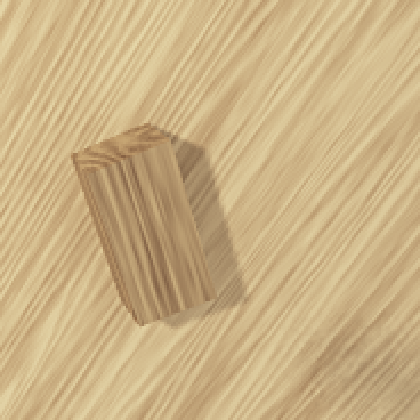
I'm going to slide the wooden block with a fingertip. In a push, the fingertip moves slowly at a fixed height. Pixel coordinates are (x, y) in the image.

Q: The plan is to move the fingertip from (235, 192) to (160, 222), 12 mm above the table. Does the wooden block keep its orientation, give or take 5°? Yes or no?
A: Yes
